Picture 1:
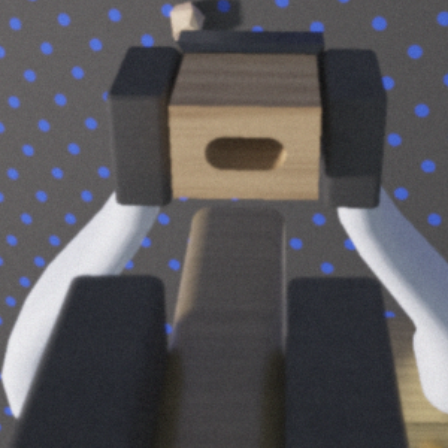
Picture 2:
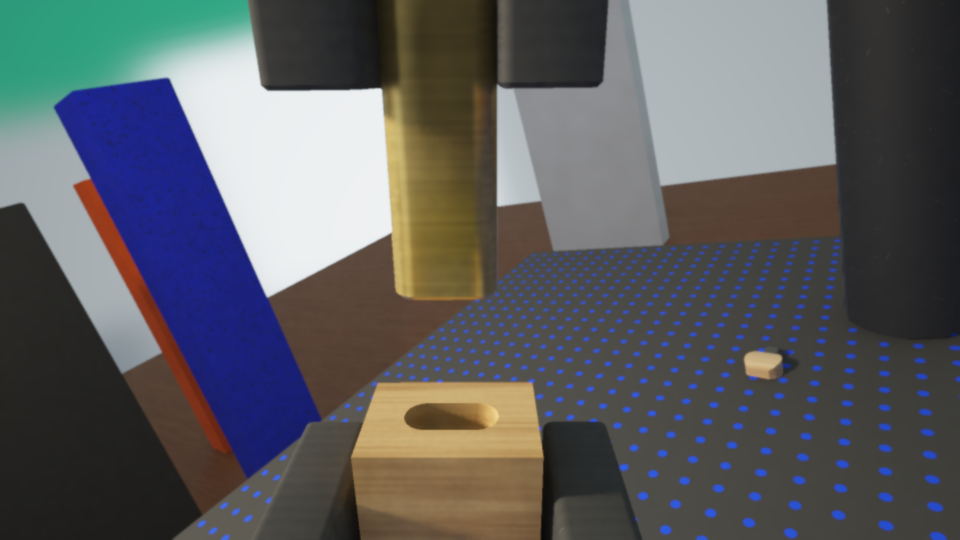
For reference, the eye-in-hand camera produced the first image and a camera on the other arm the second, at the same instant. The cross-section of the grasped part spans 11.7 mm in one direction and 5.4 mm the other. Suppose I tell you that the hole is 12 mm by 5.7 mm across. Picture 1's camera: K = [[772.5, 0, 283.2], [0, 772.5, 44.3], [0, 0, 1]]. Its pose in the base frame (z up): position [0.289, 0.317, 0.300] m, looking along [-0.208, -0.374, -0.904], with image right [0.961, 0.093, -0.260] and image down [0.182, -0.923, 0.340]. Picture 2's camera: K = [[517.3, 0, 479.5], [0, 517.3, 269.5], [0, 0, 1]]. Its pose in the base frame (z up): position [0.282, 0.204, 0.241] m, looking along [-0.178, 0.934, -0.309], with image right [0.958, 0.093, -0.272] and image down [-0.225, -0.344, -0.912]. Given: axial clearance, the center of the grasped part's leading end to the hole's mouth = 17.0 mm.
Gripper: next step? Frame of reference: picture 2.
It's lined up and straight, so push it straight in.
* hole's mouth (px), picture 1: [245, 154]
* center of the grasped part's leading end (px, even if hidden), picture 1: [239, 221]
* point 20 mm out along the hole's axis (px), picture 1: [237, 236]
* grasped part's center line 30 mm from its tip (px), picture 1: [221, 416]
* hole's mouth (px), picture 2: [451, 415]
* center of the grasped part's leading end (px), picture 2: [446, 292]
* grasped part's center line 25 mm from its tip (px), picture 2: [438, 59]
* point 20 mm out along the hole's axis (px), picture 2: [445, 267]
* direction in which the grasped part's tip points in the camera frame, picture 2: [0.01, 0.94, 0.34]
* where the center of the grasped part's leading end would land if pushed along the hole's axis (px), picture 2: [451, 415]
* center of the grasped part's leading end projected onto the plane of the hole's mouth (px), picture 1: [245, 154]
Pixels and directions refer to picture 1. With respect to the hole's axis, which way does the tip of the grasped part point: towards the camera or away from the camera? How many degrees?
0 degrees
